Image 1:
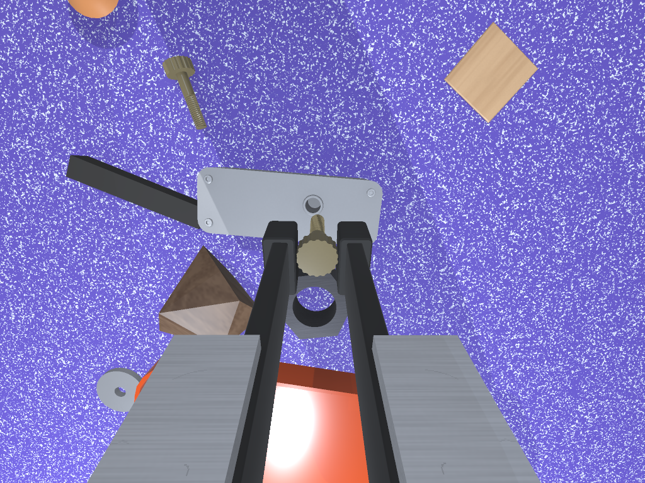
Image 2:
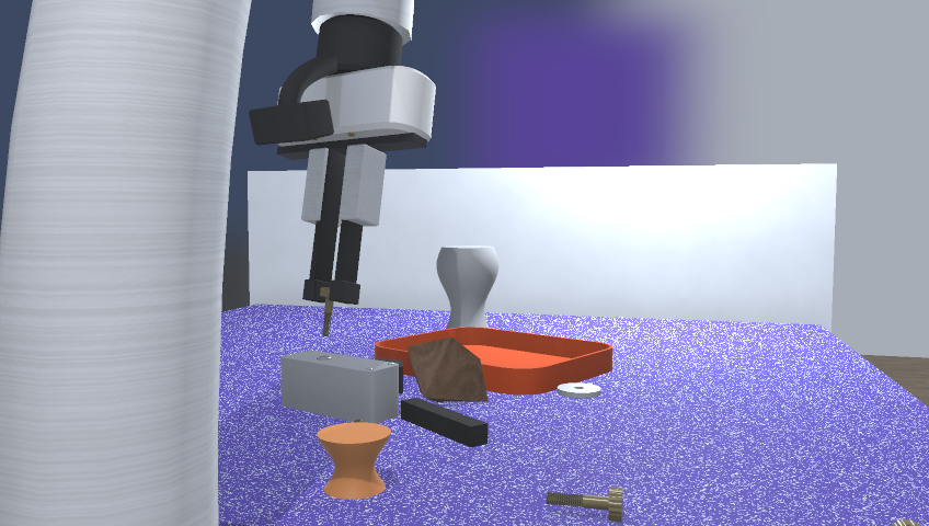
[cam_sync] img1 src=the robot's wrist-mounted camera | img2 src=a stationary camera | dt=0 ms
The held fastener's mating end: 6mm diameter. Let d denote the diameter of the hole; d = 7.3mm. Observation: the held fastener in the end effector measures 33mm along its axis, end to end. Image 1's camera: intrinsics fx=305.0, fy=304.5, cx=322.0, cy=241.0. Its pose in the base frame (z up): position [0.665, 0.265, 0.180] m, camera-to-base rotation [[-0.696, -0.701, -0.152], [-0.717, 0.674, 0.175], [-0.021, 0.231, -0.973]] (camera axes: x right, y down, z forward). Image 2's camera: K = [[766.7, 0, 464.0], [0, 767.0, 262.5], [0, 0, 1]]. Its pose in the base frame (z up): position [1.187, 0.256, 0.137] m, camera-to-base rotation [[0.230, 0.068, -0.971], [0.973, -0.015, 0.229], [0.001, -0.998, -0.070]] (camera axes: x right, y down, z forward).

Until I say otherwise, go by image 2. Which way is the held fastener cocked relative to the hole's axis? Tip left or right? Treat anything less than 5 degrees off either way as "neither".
left

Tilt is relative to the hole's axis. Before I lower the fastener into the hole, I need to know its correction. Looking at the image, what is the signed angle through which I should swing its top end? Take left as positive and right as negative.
7°

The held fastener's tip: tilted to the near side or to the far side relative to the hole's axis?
near side

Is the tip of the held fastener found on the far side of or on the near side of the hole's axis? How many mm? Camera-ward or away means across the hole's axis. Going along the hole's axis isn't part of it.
far side, 5.4 mm
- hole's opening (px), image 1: [312, 205]
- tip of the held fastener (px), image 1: [317, 220]
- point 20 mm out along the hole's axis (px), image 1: [310, 211]
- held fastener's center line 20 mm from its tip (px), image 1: [317, 241]
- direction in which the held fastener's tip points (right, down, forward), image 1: [-0.01, -0.45, 0.89]
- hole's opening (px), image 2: [323, 356]
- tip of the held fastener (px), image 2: [325, 336]
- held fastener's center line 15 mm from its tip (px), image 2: [328, 314]
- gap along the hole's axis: 13.3 mm
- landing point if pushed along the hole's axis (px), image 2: [325, 355]
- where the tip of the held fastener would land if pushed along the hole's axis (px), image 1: [318, 215]
